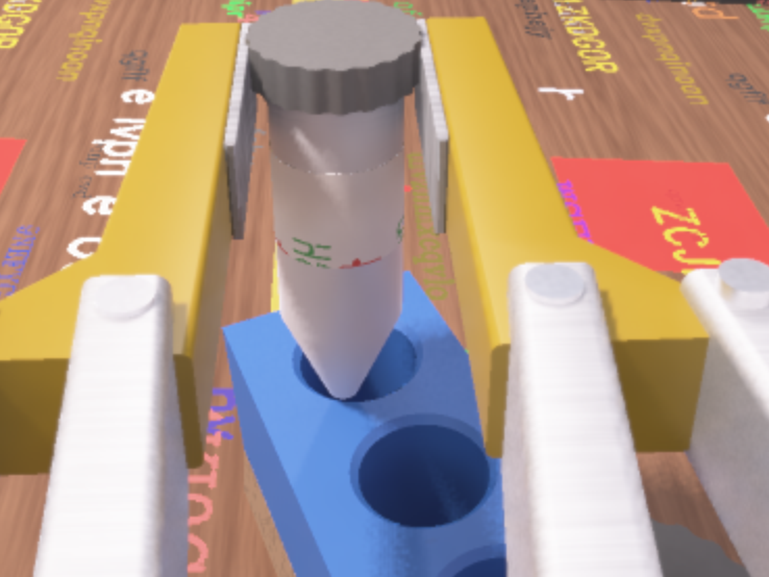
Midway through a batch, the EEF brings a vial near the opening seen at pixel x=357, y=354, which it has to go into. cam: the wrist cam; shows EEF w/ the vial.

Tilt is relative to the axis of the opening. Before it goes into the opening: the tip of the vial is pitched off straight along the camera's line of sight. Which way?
Toward the lens

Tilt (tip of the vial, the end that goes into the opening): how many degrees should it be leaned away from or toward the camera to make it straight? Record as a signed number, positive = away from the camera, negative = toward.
2°

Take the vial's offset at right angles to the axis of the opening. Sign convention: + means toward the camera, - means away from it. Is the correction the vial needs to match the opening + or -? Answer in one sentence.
The correction is -.

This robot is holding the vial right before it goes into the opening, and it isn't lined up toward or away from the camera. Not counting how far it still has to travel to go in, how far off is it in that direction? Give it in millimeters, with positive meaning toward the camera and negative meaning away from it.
+8.4 mm

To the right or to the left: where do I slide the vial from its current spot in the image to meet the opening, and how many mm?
To the right, 2.6 mm

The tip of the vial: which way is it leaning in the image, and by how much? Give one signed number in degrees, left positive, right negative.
4°

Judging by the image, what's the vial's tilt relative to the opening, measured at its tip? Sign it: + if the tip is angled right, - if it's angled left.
-4°
